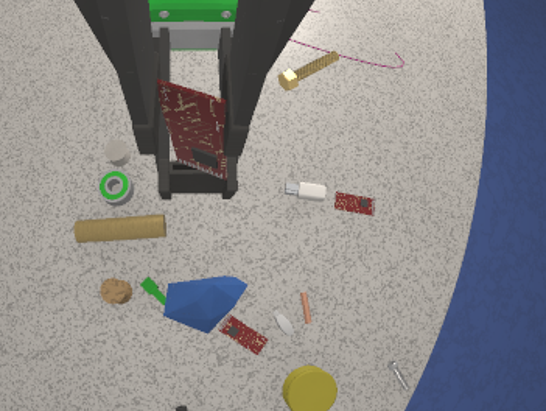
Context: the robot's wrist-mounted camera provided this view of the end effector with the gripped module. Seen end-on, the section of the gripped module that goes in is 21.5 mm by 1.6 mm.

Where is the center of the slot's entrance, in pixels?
(198, 167)
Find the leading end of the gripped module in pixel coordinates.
(202, 169)
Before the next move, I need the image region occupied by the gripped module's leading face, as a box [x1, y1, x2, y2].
[177, 158, 227, 180]
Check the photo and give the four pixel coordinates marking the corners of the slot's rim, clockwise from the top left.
(172, 164), (223, 163), (224, 169), (172, 170)
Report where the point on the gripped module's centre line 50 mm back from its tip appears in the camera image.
(189, 95)
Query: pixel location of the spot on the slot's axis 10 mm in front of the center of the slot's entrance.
(199, 157)
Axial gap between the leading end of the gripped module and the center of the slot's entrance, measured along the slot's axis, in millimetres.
11 mm
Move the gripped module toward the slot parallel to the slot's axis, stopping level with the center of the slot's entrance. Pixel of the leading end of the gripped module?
(201, 179)
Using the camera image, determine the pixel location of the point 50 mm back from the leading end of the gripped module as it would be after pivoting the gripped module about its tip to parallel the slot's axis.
(209, 99)
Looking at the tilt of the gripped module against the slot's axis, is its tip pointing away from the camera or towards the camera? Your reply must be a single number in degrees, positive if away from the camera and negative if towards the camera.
-1
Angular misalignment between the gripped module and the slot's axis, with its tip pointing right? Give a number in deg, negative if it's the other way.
+6
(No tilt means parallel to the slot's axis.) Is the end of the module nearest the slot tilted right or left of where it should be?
right
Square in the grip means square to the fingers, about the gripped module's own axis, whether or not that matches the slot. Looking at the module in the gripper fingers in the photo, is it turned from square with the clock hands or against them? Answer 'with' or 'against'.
with
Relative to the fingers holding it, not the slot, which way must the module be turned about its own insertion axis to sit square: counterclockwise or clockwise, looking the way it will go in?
Counterclockwise
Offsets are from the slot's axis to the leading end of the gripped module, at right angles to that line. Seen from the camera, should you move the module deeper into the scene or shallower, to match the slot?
Deeper
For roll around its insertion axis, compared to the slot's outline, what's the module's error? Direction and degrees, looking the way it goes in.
Clockwise 26°
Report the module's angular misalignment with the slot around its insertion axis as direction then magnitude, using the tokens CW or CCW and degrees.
CW 26
